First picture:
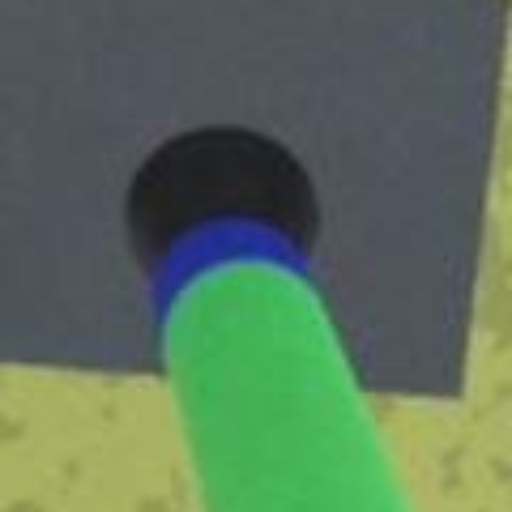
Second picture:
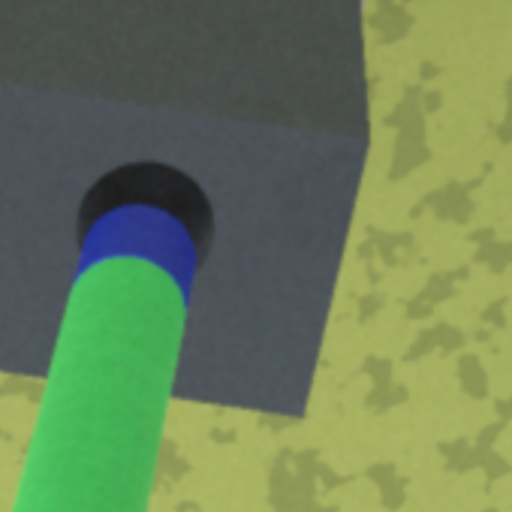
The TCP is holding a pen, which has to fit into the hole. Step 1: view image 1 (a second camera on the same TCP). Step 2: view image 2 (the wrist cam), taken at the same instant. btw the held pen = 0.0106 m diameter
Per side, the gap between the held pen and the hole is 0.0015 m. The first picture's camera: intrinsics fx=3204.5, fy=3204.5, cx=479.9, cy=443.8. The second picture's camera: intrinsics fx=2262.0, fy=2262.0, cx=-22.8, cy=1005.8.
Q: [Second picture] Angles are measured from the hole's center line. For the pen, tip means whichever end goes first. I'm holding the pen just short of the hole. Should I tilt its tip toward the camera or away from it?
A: Away from the camera.

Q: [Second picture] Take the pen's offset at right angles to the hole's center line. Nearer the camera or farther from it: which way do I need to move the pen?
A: Farther from it.

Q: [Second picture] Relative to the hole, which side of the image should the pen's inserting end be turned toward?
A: Left
